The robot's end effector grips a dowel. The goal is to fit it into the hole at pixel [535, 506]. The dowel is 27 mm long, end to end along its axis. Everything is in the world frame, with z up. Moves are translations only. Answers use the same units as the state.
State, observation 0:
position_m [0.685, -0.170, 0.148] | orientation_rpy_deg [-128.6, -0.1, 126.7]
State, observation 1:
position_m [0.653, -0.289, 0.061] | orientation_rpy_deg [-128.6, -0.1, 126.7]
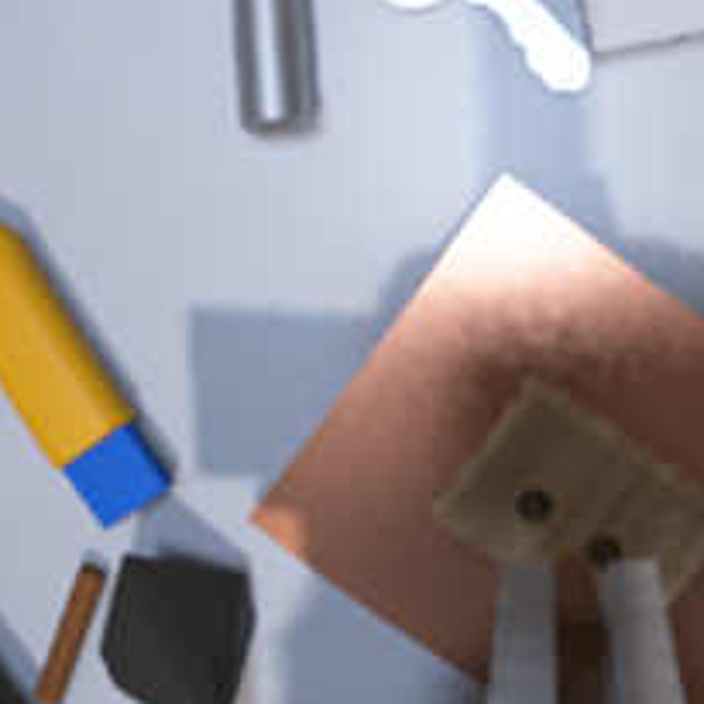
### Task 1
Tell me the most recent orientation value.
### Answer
[-128.6, -0.1, 126.7]

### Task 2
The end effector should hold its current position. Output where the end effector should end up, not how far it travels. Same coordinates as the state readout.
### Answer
[0.653, -0.289, 0.061]

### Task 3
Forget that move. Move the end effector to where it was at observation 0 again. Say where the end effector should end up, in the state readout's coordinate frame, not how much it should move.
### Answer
[0.685, -0.170, 0.148]
